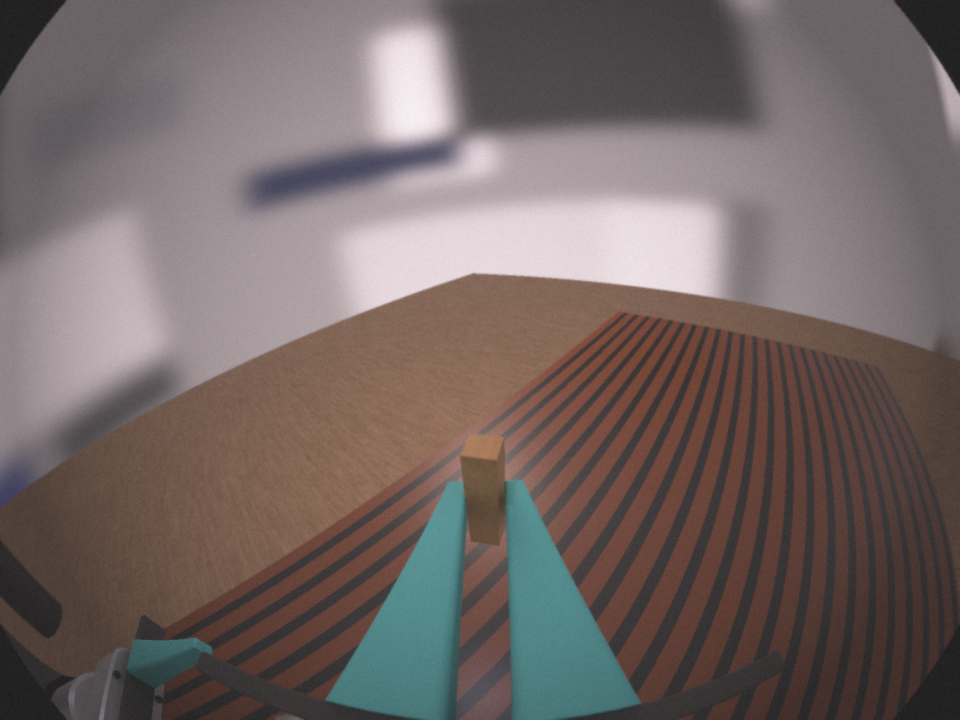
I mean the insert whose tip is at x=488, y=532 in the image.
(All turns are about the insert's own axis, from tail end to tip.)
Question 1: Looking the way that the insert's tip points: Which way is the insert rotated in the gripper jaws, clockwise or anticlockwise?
Clockwise

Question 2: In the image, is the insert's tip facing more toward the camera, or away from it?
Away

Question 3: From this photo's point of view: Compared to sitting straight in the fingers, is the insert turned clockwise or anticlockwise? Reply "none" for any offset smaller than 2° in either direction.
Clockwise

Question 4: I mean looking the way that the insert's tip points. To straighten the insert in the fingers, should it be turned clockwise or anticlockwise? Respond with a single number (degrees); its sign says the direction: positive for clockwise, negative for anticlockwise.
-12.9

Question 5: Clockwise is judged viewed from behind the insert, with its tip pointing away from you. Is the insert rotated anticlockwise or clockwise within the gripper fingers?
Clockwise
